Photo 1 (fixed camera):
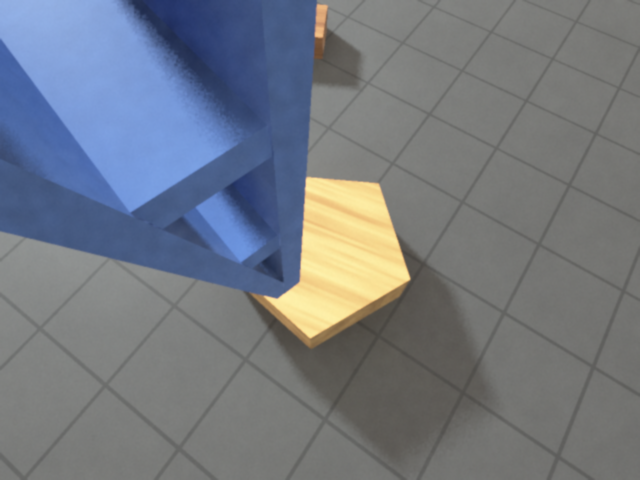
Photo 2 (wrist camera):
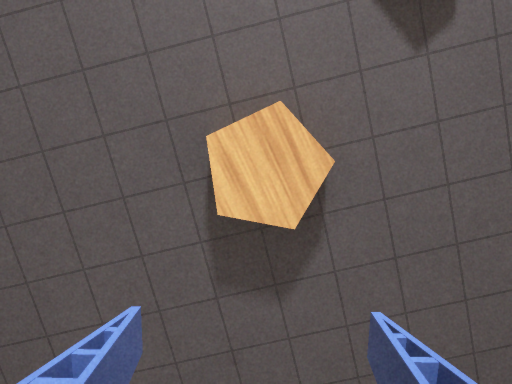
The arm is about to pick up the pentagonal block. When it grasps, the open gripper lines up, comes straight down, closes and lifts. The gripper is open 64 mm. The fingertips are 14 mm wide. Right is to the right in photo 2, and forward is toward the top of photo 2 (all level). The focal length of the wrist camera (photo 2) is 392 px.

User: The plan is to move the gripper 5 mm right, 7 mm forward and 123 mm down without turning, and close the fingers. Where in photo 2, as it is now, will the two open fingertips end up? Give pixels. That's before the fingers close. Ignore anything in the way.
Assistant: [210, 206] and [320, 208]

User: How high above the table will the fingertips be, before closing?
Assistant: 7 mm

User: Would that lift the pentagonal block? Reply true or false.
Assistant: true
